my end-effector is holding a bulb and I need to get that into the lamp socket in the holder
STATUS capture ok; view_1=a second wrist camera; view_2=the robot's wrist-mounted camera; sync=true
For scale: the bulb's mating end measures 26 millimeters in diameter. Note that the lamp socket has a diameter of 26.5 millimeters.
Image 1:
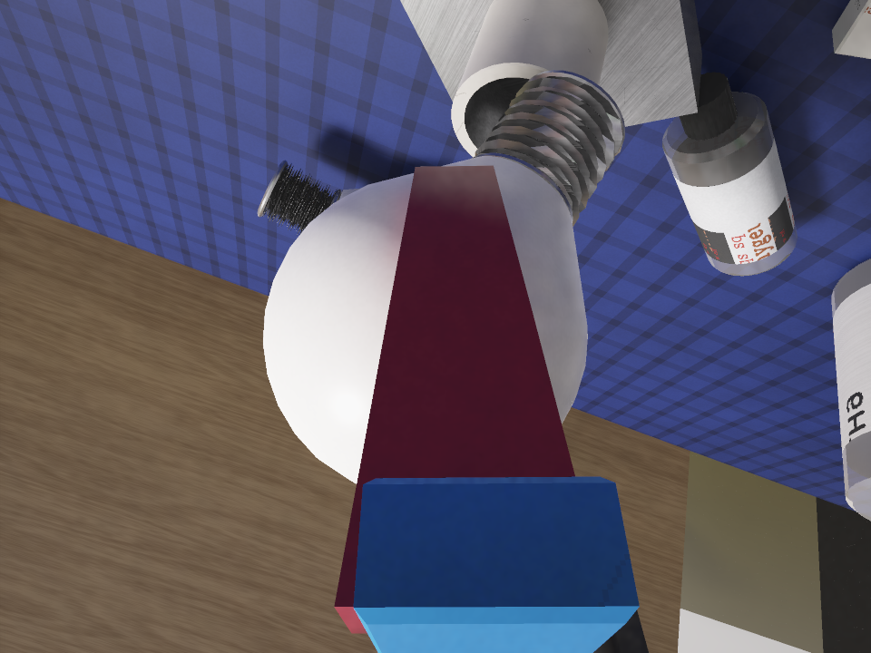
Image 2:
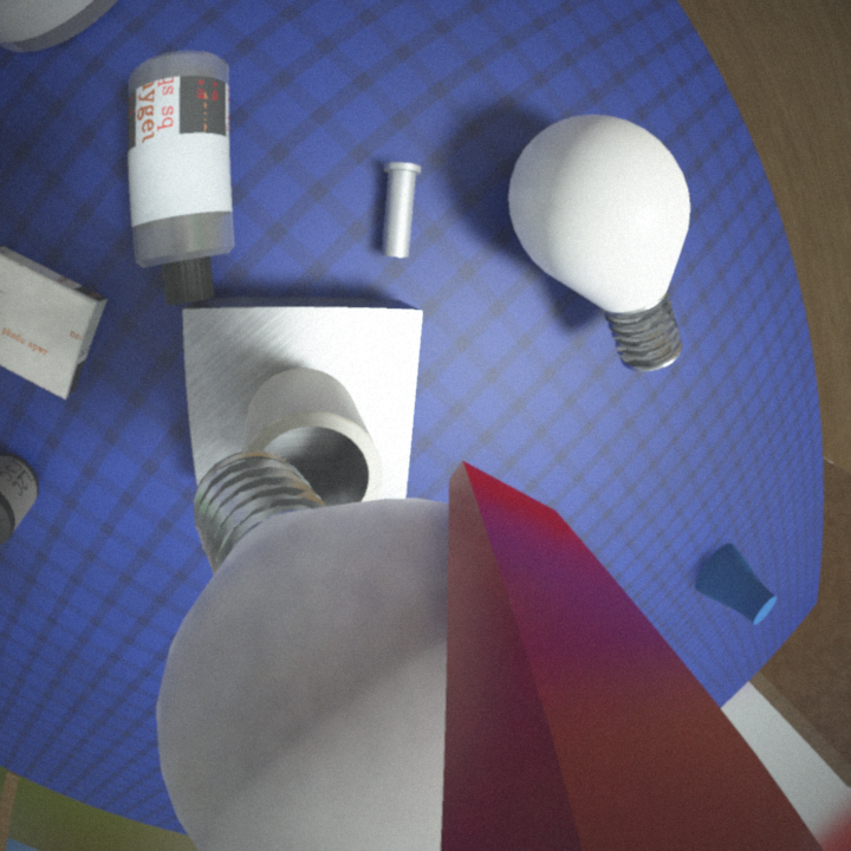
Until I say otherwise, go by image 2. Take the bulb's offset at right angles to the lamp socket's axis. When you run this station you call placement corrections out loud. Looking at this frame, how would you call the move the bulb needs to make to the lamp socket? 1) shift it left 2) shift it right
2

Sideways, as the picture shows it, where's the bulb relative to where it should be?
Too far left

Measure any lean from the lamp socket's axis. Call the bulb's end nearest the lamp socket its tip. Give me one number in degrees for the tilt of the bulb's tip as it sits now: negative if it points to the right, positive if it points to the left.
+19°

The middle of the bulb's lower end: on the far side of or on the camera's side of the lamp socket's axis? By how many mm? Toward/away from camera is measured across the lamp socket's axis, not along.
Far side, 2.4 mm
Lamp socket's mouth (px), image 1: (518, 126)
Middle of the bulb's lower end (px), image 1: (572, 116)
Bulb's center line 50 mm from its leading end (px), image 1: (454, 294)
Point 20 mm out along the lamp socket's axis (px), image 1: (500, 186)
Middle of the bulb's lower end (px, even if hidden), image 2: (248, 501)
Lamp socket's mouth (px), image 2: (311, 480)
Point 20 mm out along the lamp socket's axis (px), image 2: (321, 532)
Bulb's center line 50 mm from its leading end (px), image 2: (361, 673)
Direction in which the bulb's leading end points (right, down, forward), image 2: [-0.58, -0.35, 0.73]
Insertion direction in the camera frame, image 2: [-0.29, -0.38, 0.88]
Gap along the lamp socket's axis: 3.9 mm
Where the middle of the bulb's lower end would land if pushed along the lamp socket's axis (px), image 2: (248, 492)
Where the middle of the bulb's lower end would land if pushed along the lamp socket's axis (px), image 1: (575, 105)

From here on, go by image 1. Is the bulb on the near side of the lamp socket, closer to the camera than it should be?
Yes

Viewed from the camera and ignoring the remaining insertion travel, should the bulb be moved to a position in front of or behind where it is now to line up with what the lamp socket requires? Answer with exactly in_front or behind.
behind
